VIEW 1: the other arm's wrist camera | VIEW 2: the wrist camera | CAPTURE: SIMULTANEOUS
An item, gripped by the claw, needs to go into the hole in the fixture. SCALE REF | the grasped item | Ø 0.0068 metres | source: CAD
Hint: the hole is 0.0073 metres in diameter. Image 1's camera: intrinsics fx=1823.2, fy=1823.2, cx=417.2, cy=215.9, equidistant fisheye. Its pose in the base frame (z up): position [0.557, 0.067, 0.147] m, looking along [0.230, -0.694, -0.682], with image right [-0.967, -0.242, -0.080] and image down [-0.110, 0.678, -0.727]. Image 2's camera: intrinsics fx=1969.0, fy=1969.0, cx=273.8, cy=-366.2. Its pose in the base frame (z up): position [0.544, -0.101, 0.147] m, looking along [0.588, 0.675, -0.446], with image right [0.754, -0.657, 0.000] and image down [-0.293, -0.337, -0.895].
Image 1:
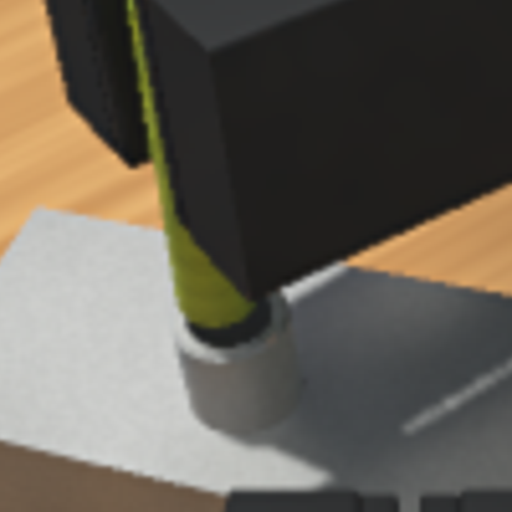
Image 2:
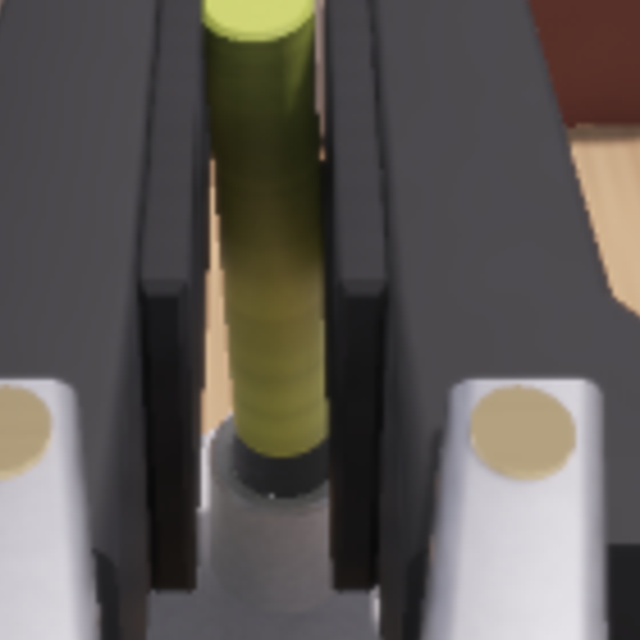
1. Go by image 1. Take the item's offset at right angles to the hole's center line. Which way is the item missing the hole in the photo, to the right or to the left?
It's missing it to the left.
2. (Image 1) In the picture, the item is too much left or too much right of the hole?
Too much left
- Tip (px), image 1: (217, 299)
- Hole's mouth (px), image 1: (228, 314)
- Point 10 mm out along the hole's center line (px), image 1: (210, 228)
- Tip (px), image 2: (283, 418)
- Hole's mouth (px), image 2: (283, 450)
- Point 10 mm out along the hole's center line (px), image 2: (283, 342)
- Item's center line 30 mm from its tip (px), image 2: (261, 79)
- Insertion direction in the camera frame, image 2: [0.00, 0.89, 0.45]
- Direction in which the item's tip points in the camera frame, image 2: [0.05, 0.88, 0.48]
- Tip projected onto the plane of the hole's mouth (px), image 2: (283, 441)
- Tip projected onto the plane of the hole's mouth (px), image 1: (221, 318)
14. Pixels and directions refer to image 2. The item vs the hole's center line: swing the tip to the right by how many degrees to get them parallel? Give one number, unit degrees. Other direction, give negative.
-3
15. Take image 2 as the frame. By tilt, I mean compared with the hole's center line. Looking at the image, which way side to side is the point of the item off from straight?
Right
